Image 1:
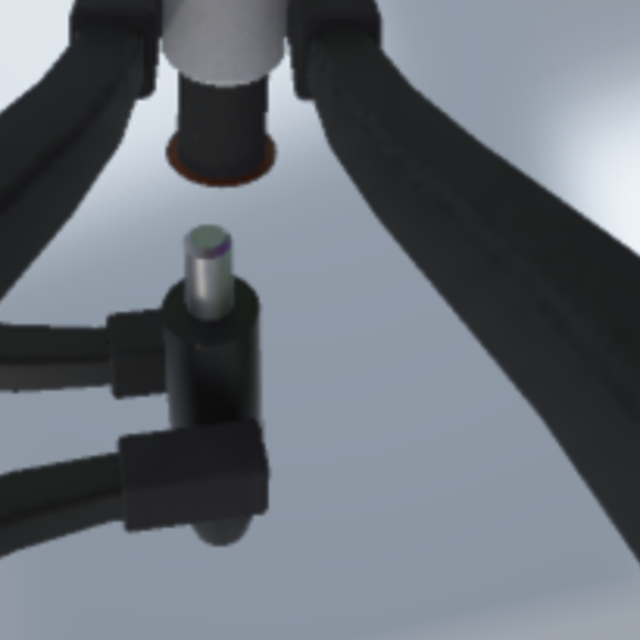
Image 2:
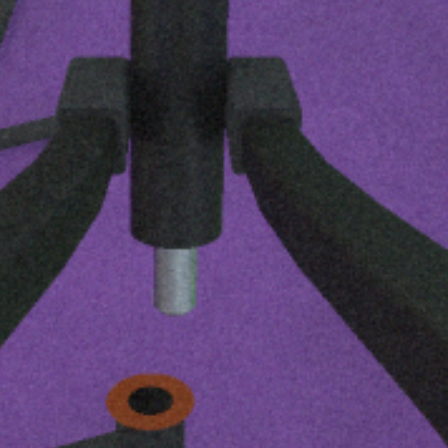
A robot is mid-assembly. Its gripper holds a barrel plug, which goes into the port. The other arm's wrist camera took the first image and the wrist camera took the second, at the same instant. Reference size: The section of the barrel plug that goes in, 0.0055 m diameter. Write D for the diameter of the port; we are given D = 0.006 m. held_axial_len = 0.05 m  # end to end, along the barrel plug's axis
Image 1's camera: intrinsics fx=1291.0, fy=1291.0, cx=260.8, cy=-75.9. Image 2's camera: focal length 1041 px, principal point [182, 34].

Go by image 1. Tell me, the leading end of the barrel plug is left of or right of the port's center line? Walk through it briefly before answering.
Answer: Tip at [207, 236], port at [221, 150]
Gap along the axis ≈ 14.4 mm
Pushed straight in, it lands at [209, 133]
Its miss has a component of 12.6 px left
Scale that way ≈ 9.53 px/mm
Offset = 12.6 / 9.53 = 1.3 mm
Answer: Left
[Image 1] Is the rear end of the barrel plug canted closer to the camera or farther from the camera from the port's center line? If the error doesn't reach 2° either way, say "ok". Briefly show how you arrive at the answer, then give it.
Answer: Tip at [207, 236]
20 mm back along its center line: [213, 361]
If it were straight, that would be at [204, 364]
The difference has a component of 2.6 px farther from the camera
At about 6.55 px/mm, that's 2.6 / 6.55 = 0.4 mm
Its rear end leans asin(0.4 / 20) = 1° that way, so its tip points closer to the camera
Answer: ok
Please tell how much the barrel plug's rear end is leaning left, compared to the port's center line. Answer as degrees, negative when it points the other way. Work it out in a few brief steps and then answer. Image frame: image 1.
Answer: Tip at [207, 236]
20 mm back along its center line: [213, 361]
If it were straight, that would be at [204, 364]
The difference has a component of 8.8 px right
At about 8.42 px/mm, that's 8.8 / 8.42 = 1.0 mm
Its rear end leans asin(1.0 / 20) = 3° that way, so its tip points left
Answer: -3
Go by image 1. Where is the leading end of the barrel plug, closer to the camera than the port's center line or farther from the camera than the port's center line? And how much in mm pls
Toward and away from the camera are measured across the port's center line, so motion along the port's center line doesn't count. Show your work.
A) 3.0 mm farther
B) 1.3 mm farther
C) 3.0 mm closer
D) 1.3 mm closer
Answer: Image 1: tip at [207, 236], port at [221, 150]
Image 2: tip at [174, 308], port at [150, 400]
Let g be the gap along the axis, d the offset away from image 1's camera, and s the offset to the right in image 1
s ≈ -1.3 mm
In image 1 it looks 9.4 mm out along the axis: 0.78 g - 0.63 d = 9.4
In image 2 it looks 3.1 mm across the axis (right is positive): 0.99 d - 0.13 s = 3.1
Solving: g = 14.4 mm, d = 3.0 mm
Answer: A
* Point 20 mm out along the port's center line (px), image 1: [217, 293]
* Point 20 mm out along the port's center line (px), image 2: [149, 265]
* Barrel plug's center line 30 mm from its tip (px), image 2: [178, 81]
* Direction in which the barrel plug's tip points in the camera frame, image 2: [-0.02, 0.97, 0.25]
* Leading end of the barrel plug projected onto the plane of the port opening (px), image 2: [174, 404]
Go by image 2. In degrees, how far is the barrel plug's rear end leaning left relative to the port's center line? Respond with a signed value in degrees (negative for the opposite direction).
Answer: -1
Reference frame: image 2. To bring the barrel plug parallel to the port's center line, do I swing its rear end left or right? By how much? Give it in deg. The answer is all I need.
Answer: Left, 1°
